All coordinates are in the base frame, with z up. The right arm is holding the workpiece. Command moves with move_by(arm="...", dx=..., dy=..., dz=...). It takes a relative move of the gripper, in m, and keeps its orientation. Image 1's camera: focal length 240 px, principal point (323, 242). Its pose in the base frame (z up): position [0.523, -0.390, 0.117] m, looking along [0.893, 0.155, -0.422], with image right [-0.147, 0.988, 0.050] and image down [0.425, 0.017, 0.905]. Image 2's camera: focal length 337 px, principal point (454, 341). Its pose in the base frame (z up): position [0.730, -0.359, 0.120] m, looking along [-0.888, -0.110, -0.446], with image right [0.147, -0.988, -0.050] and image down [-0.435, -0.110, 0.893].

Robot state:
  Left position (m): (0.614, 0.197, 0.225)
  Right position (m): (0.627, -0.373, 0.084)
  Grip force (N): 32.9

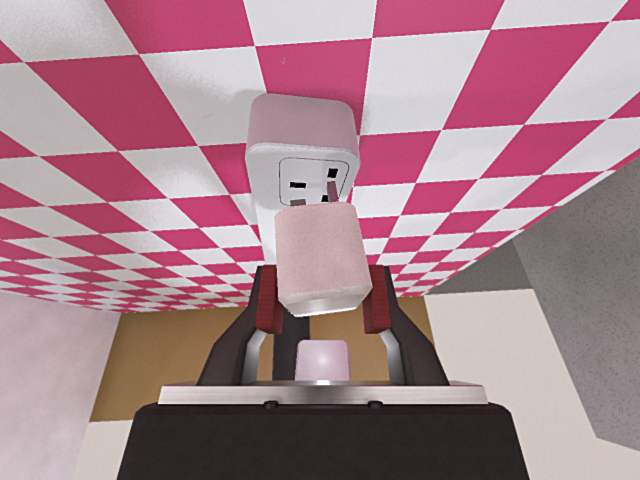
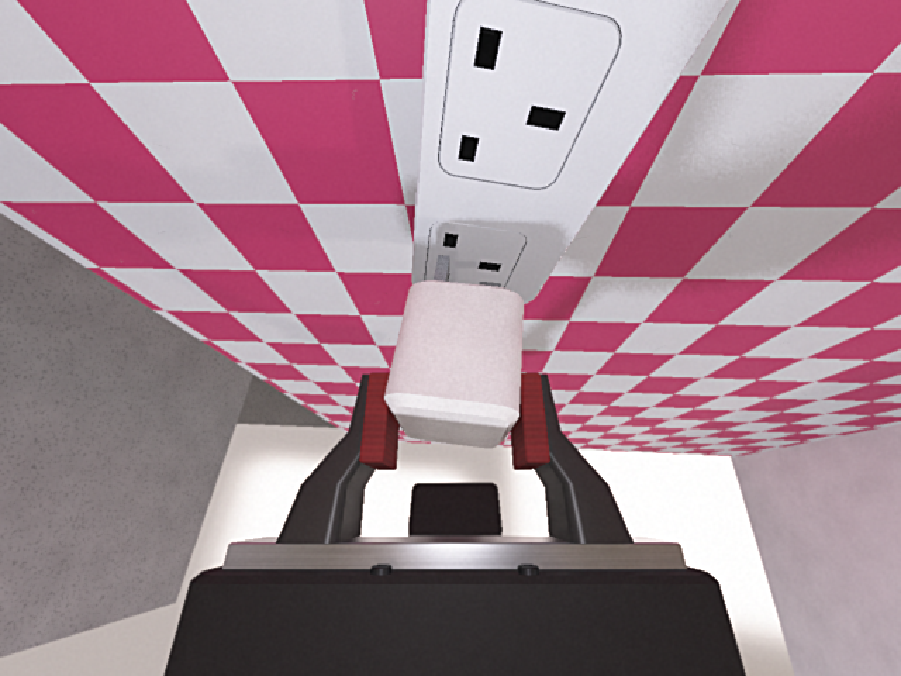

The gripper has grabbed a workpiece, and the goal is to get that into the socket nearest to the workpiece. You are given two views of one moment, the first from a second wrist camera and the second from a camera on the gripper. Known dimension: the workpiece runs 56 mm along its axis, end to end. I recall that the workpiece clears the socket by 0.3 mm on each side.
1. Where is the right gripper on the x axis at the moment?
0.627
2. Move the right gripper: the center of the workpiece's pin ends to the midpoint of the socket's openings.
move_by(arm="right", dx=0.000, dy=0.000, dz=-0.009)
